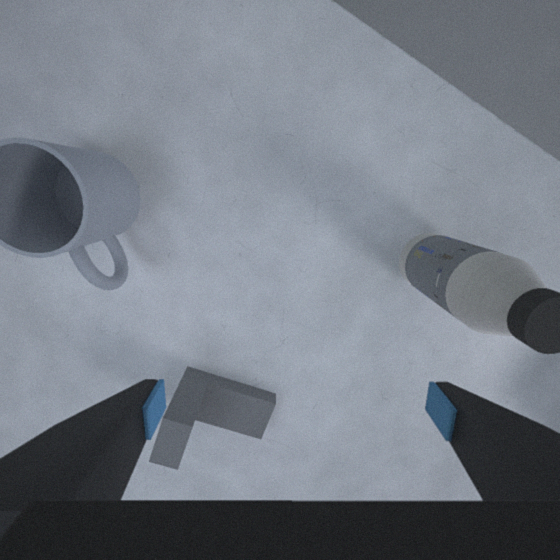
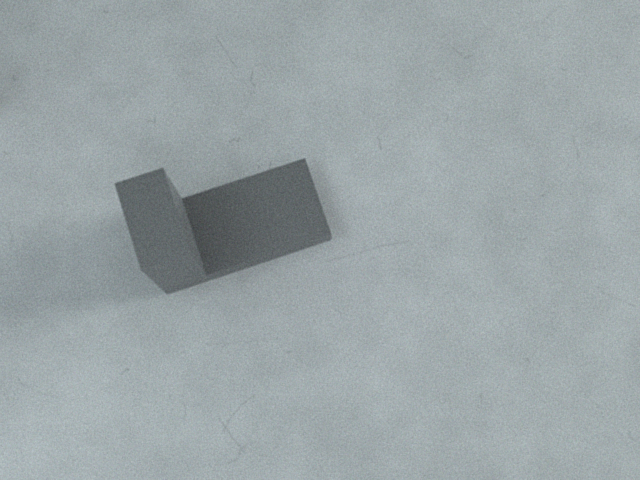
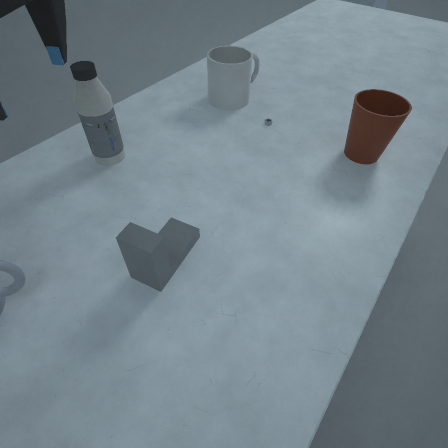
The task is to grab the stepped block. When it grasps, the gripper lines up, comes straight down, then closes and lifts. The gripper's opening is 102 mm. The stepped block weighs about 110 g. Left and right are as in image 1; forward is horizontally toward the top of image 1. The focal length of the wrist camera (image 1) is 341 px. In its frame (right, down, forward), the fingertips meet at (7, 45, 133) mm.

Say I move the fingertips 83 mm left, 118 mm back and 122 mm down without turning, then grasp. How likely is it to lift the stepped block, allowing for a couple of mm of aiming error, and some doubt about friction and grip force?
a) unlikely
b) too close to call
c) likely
c

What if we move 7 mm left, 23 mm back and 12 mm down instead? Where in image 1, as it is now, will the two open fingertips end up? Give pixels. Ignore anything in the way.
(164, 422) and (393, 423)

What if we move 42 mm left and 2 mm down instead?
(59, 390) and (318, 392)

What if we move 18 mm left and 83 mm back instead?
(142, 553) and (366, 553)

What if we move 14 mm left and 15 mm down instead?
(143, 373) and (380, 375)

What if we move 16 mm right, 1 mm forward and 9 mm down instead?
(210, 378) and (454, 380)

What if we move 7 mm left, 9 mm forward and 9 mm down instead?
(153, 359) and (402, 362)

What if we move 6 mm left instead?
(151, 394) and (412, 396)

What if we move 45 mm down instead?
(192, 341) and (389, 343)
